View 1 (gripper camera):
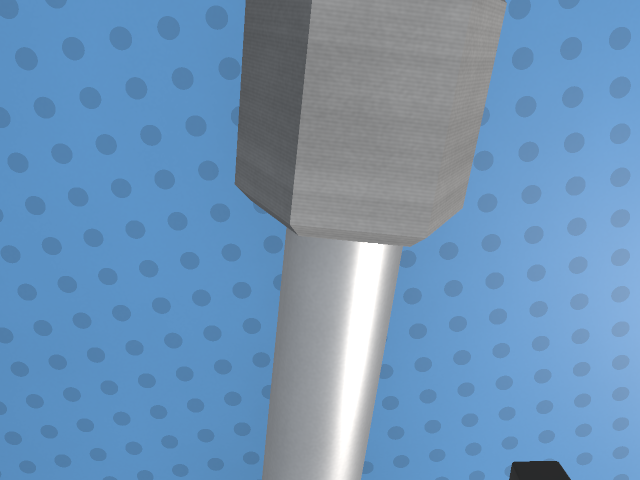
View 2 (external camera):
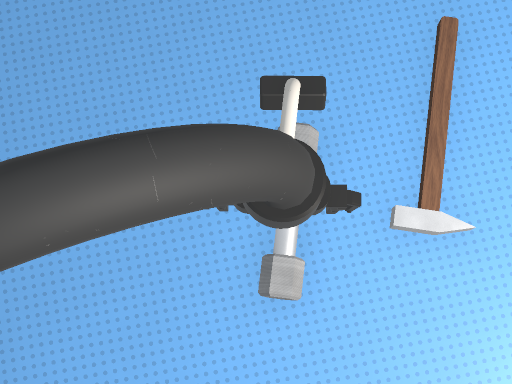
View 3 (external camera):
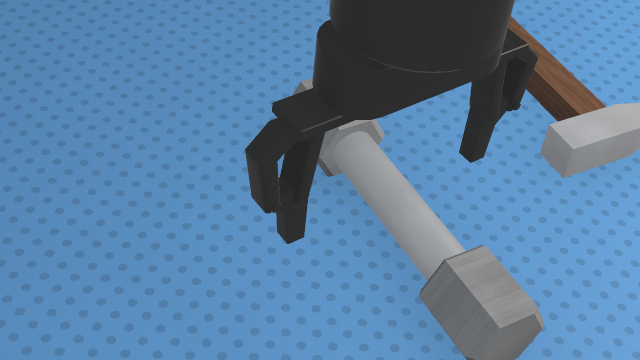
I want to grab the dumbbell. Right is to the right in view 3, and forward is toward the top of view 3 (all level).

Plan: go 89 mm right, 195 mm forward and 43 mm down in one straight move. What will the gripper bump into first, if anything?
The dumbbell
